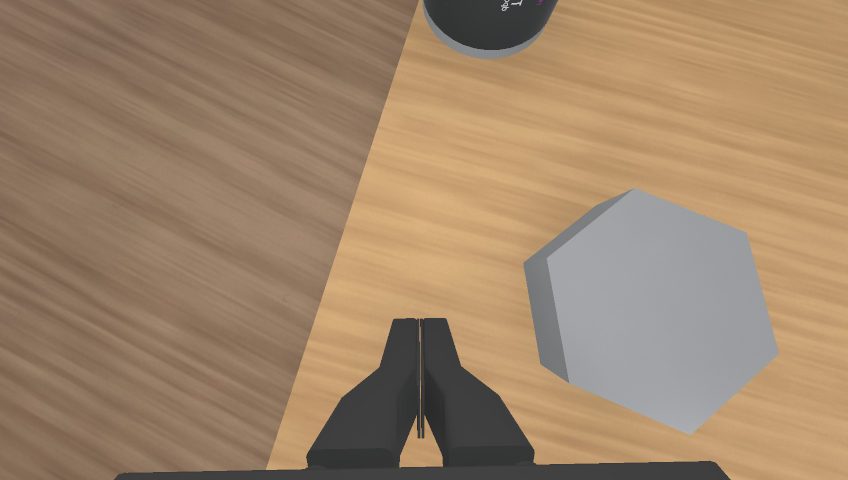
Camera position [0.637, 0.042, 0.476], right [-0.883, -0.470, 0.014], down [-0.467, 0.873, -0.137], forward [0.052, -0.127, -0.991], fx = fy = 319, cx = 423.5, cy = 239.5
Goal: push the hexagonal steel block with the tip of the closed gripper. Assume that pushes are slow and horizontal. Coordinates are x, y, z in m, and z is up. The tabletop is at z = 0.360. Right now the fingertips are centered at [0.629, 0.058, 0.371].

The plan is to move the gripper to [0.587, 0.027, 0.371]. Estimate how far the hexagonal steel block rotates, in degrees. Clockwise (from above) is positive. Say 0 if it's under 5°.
0
